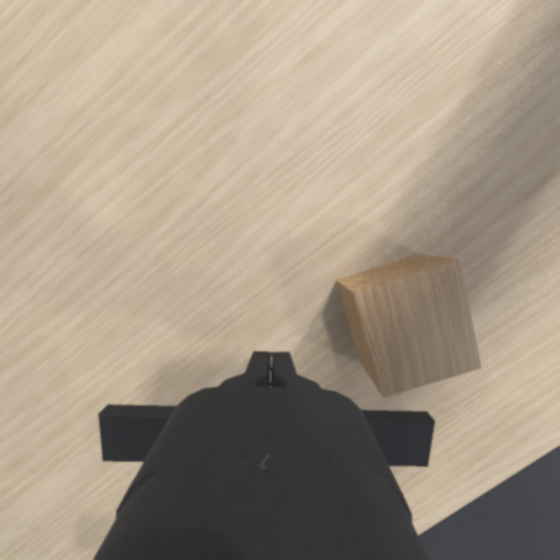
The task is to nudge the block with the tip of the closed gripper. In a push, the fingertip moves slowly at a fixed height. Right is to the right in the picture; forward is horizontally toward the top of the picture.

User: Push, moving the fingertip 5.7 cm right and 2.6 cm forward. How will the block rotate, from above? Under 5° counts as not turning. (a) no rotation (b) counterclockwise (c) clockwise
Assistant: c
